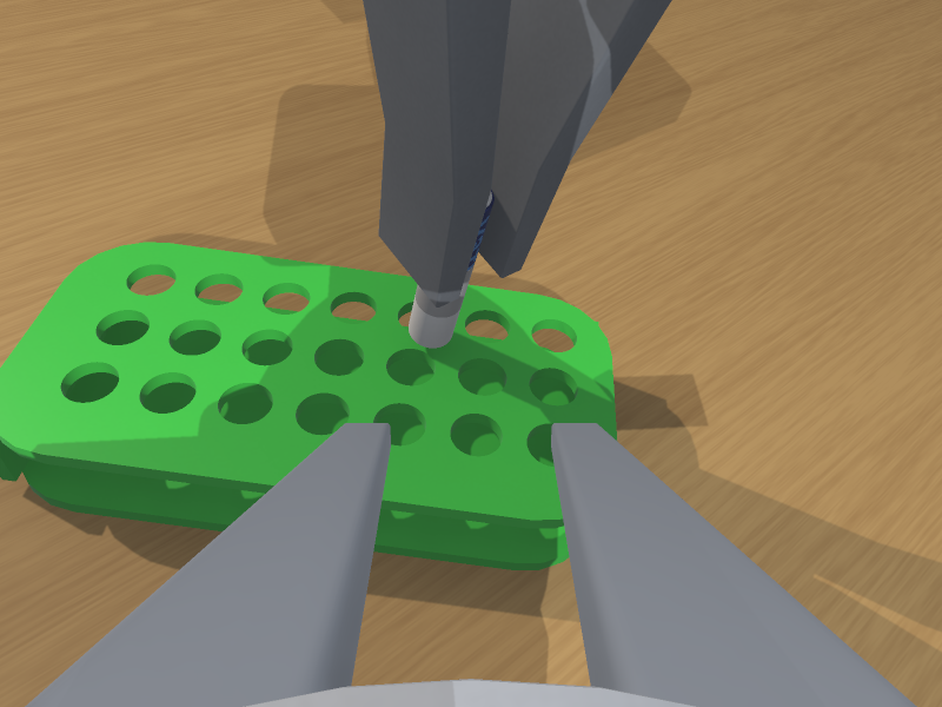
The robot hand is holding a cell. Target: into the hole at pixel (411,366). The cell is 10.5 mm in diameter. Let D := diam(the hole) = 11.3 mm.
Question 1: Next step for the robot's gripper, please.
Swing the cell's rear end 6 degrees to the left and 8 degrees away from the viewer, pivoting on its tip. Move the cell 3.8 mm to the left and 9.1 mm toward the viewer. Then slide it straight in.
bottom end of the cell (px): (430, 330)
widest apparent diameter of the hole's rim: 49 px
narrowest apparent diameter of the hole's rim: 37 px
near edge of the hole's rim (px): (409, 385)
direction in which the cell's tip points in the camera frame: [-0.20, 0.55, 0.81]
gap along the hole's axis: 3.0 mm
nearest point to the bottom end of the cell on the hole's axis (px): (411, 357)
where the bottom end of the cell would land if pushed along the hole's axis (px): (429, 339)
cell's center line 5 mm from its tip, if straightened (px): (431, 315)
